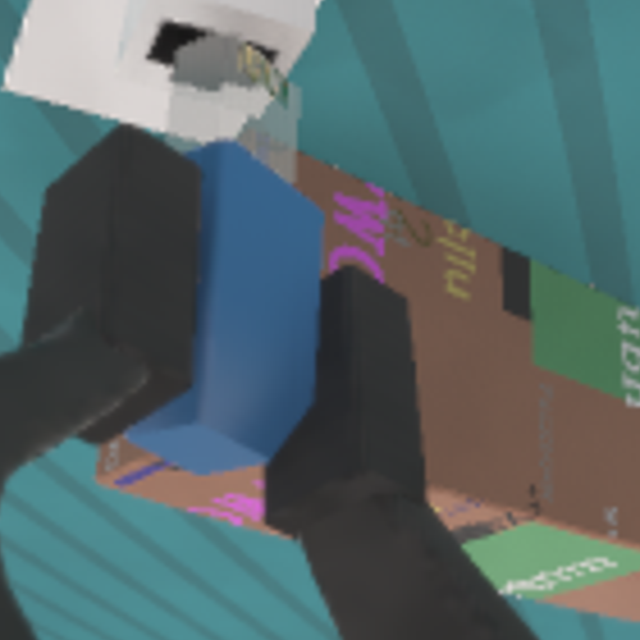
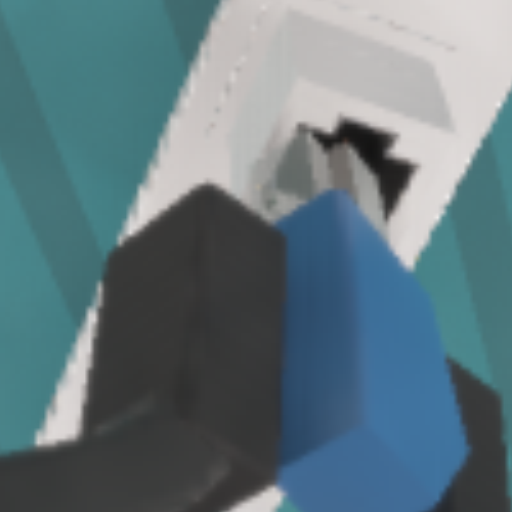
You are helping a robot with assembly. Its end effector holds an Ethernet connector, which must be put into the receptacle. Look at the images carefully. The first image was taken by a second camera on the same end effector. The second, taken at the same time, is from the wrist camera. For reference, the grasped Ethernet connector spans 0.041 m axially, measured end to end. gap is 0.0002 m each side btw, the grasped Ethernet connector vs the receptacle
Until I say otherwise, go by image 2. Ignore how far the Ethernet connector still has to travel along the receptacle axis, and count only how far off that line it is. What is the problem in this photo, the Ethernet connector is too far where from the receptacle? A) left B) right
A

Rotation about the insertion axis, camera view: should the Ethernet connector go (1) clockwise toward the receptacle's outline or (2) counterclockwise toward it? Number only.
2
